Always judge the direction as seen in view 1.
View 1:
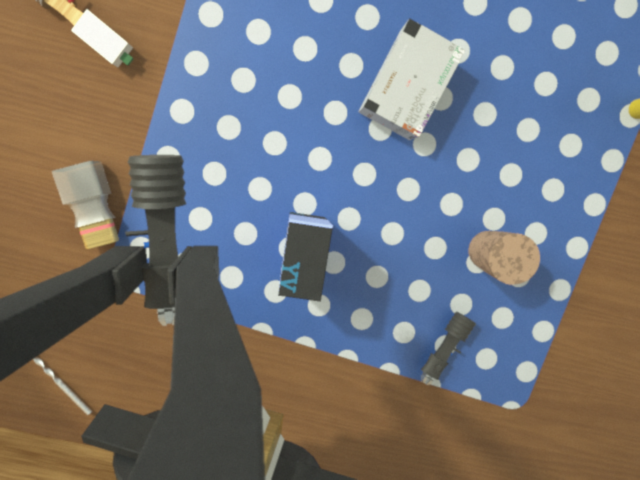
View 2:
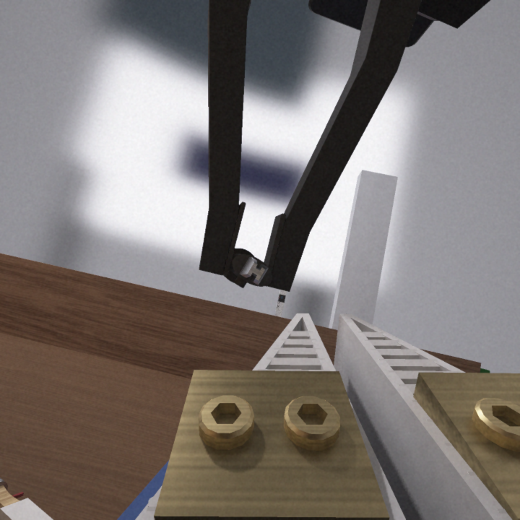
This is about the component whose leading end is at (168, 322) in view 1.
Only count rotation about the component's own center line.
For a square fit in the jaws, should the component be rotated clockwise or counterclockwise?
Clockwise
